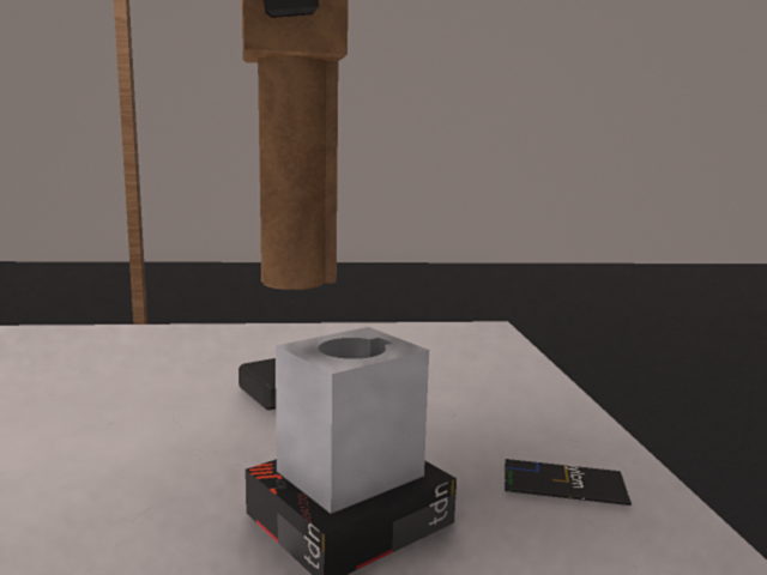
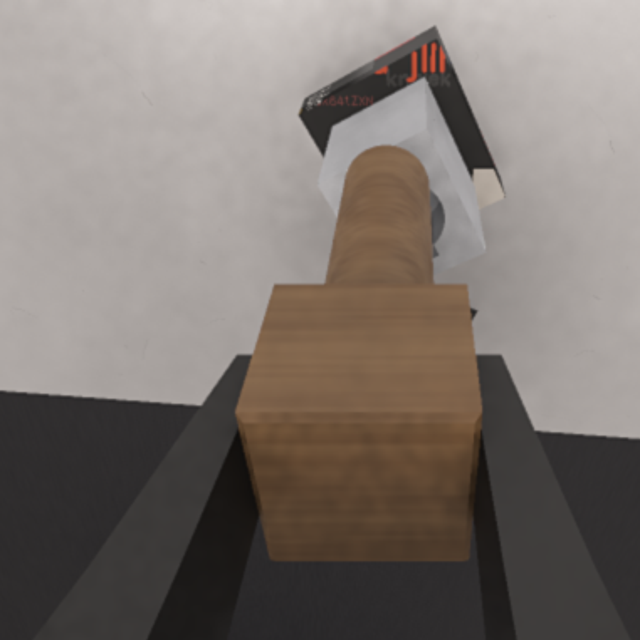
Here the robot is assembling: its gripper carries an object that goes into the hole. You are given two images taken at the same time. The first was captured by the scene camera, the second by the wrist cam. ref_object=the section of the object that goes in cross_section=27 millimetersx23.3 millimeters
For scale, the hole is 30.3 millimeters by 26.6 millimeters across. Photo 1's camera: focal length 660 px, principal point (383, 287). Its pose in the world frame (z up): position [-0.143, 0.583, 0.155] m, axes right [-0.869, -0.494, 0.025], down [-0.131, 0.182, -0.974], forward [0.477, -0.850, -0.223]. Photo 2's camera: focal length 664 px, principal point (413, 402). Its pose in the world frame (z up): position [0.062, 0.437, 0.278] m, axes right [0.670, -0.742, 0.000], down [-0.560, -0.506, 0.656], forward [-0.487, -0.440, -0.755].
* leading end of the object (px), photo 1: (293, 282)
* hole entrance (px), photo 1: (352, 347)
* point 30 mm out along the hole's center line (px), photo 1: (353, 272)
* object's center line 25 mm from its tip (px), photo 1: (293, 215)
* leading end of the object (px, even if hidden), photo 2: (387, 186)
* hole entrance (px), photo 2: (404, 219)
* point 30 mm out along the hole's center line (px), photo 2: (403, 265)
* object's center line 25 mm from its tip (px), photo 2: (384, 227)
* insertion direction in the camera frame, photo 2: [0.00, -0.66, 0.75]
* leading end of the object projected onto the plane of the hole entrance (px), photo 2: (389, 149)
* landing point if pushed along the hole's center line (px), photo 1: (294, 354)
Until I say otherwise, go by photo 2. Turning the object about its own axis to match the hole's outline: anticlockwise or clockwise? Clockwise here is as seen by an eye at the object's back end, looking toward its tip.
anticlockwise
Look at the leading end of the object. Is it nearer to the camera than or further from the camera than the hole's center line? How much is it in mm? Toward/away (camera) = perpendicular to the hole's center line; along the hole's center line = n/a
23 mm nearer
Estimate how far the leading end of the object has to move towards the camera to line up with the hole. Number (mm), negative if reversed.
-23
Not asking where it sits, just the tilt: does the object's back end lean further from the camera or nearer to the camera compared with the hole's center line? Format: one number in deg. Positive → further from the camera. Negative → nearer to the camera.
0
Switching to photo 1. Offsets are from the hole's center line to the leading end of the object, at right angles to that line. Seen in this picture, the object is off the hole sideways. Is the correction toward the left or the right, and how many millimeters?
Toward the right, 22 mm
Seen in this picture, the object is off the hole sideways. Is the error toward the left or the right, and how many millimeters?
Toward the left, 22 mm
